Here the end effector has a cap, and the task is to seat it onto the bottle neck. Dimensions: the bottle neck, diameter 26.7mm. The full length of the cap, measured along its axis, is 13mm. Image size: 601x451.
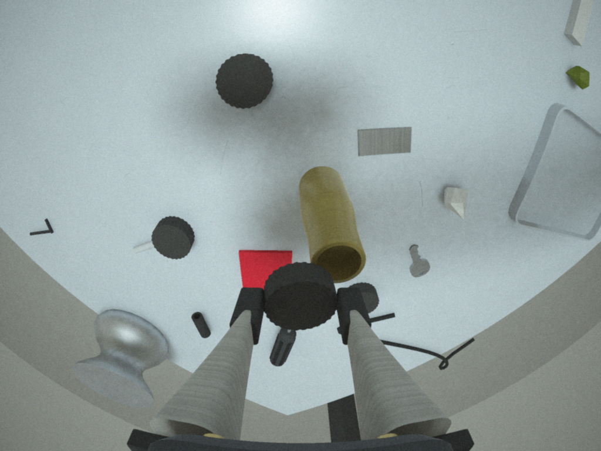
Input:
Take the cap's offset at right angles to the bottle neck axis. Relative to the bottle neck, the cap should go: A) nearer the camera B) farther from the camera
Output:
A

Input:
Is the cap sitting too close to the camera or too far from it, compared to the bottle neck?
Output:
Too far

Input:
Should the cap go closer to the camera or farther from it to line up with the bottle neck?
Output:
Closer

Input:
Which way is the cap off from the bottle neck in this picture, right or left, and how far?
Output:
Left, 20.2 mm

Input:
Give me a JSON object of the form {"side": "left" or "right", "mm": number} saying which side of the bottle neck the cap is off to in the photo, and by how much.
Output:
{"side": "left", "mm": 20.2}

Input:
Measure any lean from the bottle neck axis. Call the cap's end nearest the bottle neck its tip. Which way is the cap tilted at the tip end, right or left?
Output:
Left

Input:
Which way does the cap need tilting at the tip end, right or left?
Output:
Right
